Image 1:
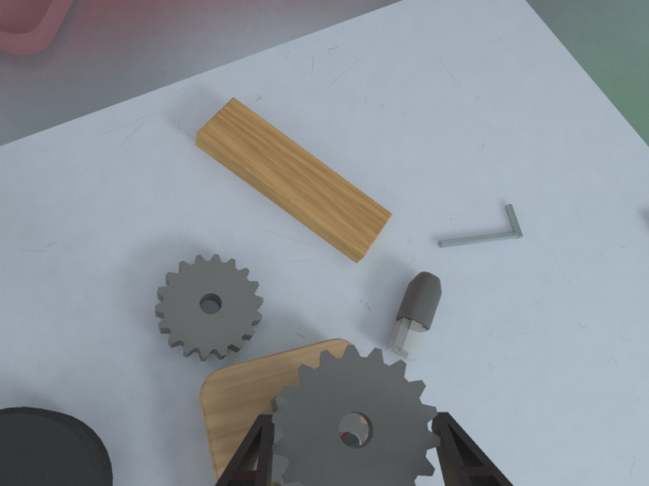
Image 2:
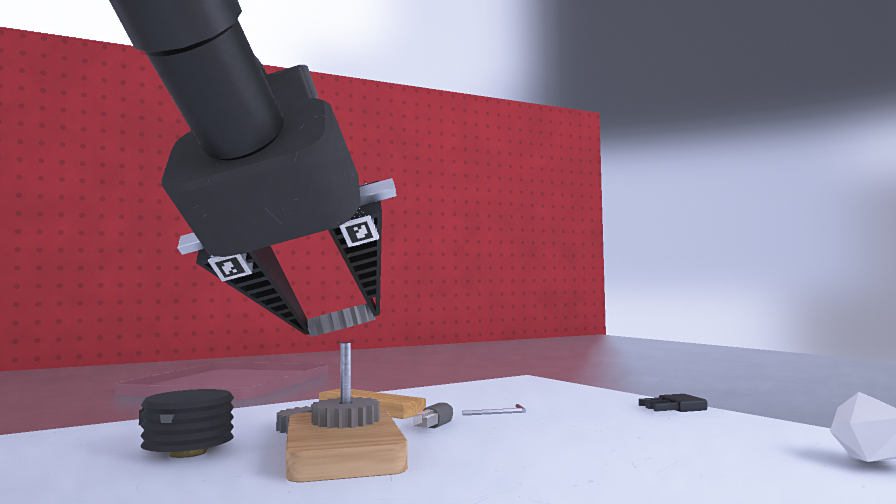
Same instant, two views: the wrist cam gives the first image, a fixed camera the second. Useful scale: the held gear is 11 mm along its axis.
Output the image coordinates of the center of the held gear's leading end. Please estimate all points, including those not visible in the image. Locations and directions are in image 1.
[352, 429]
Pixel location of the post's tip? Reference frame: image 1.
[350, 443]
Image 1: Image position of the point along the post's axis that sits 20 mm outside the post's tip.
[376, 444]
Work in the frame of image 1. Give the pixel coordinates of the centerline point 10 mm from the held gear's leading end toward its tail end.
[355, 429]
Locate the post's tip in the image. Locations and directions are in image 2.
[345, 341]
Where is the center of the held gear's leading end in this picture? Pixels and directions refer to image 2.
[343, 327]
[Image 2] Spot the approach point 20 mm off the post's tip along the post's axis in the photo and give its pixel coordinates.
[345, 309]
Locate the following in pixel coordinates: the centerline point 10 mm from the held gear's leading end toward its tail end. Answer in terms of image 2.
[339, 312]
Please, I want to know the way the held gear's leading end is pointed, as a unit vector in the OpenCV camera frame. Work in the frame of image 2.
[0.26, 0.96, -0.05]
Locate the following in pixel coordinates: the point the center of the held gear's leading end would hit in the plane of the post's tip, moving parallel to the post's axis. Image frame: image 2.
[343, 341]
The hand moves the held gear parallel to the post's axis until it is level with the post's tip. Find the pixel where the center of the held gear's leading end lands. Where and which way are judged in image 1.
[343, 430]
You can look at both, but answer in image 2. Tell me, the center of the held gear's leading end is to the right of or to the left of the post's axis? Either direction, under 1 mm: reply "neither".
left
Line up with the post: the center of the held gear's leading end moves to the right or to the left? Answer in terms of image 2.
right
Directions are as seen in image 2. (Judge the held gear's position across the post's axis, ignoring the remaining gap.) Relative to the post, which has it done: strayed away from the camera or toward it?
away
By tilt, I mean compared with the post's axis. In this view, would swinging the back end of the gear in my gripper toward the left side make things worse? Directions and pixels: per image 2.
Yes
